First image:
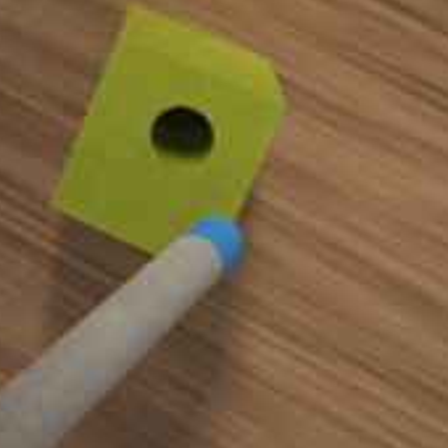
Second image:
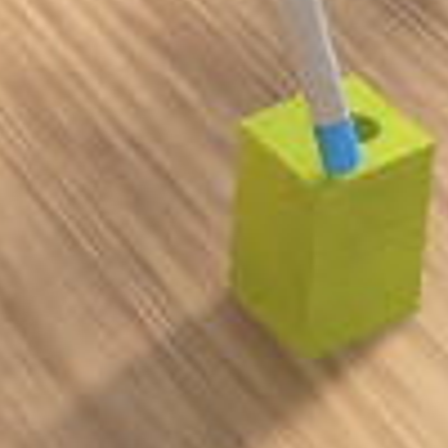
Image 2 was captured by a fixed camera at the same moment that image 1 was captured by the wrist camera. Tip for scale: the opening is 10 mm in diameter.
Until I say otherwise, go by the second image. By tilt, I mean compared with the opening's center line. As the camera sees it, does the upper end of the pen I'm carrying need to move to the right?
Yes
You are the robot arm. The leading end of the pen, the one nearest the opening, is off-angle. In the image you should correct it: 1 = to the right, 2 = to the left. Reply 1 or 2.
2
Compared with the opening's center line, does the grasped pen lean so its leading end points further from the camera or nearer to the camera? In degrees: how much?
nearer, 6.4°
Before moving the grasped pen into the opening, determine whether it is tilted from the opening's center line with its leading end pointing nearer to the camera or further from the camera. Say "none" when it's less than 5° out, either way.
nearer
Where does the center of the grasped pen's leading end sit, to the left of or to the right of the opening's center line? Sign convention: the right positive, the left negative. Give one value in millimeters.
-2.0
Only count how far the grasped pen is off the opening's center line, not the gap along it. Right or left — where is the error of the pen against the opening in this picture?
Left
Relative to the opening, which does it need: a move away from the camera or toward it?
away
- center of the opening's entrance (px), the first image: x=182, y=136
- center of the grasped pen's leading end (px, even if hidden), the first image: x=219, y=239
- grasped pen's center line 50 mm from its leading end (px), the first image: x=101, y=348
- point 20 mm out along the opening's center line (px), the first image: x=181, y=164
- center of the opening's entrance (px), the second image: x=356, y=127
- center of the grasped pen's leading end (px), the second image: x=343, y=166
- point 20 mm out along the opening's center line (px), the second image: x=362, y=52
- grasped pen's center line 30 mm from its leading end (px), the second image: x=310, y=42
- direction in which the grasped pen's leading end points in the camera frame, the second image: [0.27, 0.90, 0.34]
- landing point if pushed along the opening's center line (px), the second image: x=342, y=176
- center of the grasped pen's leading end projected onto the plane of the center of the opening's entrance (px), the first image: x=218, y=234
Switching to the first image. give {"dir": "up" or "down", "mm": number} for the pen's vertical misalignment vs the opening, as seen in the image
{"dir": "down", "mm": 15.5}
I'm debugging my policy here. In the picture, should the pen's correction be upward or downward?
Upward
